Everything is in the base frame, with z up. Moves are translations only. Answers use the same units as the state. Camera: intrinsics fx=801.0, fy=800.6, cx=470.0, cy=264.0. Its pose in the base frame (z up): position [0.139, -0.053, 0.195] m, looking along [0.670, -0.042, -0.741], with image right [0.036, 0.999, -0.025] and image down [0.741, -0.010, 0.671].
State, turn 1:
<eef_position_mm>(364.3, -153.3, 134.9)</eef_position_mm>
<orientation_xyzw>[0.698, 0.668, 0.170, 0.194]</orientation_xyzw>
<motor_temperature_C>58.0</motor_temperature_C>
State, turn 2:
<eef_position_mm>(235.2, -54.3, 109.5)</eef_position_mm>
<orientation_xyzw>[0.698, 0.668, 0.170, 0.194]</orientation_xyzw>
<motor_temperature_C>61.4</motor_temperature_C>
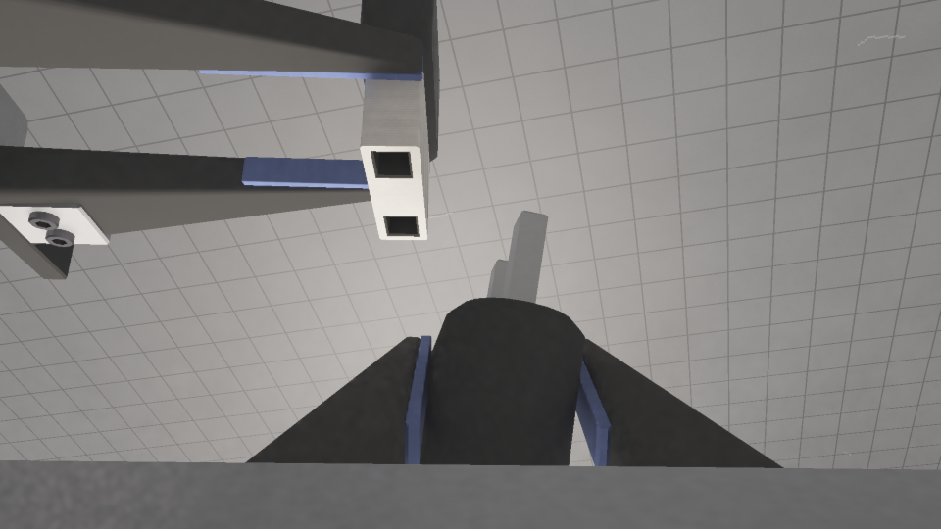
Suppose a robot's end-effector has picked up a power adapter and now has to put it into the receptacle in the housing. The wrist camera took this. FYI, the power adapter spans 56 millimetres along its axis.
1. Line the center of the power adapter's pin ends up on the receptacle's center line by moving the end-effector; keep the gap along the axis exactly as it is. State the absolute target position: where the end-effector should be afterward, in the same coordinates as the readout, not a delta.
(237.7, -74.5, 108.4)
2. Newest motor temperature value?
61.4 C
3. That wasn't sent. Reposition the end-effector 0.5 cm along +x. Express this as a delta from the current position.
(5.0, 0.0, 0.0)
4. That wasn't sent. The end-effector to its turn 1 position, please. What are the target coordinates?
(364.3, -153.3, 134.9)
